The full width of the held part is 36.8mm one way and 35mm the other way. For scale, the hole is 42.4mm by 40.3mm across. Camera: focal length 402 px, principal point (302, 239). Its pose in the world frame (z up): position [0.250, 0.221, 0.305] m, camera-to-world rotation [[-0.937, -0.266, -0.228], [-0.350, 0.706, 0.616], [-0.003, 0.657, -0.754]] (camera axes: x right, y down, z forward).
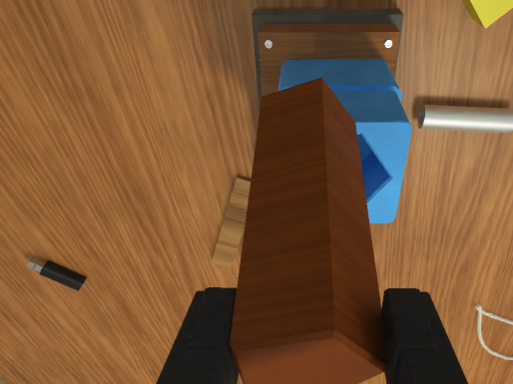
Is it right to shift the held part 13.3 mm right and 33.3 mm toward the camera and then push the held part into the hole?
Not yet. That move goes the wrong way. Swing the held part's rear end 9° toward the camera, pivoting on its tip. Move the held part 13.3 mm right and 33.3 mm away from the camera. Then push it straight in.

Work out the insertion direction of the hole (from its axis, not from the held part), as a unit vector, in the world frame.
[0.00, 0.00, -1.00]

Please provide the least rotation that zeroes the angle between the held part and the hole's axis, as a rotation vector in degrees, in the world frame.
[8, 3, 0]

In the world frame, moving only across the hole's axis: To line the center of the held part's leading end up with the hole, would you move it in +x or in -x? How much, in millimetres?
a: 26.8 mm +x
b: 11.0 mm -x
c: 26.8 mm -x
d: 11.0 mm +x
c

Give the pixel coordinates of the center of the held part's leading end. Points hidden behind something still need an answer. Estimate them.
(305, 121)

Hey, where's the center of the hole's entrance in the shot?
(341, 177)

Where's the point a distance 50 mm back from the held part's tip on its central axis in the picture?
(305, 215)

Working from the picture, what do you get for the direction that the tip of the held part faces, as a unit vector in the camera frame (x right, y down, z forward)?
[0.00, -0.77, 0.64]

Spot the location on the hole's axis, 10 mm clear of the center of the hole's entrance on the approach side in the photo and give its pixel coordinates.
(343, 190)

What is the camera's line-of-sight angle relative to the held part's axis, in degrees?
34°

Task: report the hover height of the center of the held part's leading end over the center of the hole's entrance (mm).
9.7 mm

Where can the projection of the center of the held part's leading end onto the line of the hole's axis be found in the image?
(343, 189)

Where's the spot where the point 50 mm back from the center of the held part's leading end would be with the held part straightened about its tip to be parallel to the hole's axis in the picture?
(305, 195)

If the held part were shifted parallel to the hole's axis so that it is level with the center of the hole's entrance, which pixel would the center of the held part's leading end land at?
(305, 110)
